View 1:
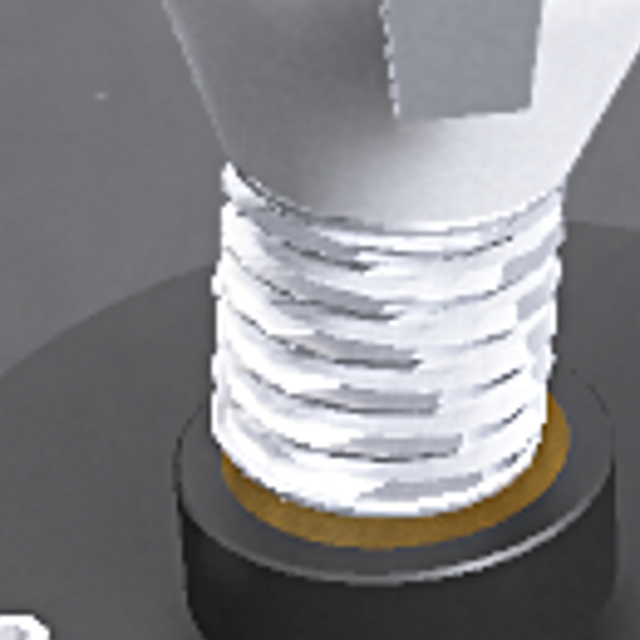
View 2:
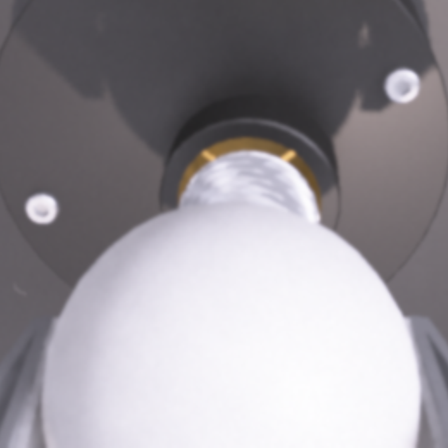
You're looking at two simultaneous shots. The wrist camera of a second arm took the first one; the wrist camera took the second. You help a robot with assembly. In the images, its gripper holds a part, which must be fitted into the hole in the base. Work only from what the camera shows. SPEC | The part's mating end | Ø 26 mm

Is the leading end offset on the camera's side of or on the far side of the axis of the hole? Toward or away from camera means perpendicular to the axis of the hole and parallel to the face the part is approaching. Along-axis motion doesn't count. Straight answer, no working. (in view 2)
far side
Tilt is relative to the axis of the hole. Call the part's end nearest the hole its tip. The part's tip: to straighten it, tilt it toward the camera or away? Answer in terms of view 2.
Toward, by 6.3°.
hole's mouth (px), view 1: [395, 442]
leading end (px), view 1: [378, 428]
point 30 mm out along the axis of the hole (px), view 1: [375, 102]
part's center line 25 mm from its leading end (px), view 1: [398, 146]
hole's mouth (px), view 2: [249, 203]
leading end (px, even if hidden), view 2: [248, 213]
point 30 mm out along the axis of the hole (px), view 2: [239, 297]
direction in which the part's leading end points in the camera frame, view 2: [0.06, -0.22, 0.97]
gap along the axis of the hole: 1.4 mm
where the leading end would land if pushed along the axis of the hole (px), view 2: [249, 209]
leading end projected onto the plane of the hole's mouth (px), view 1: [379, 444]
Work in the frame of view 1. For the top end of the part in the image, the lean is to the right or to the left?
right
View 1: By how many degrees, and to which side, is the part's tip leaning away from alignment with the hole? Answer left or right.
6.3 degrees, left
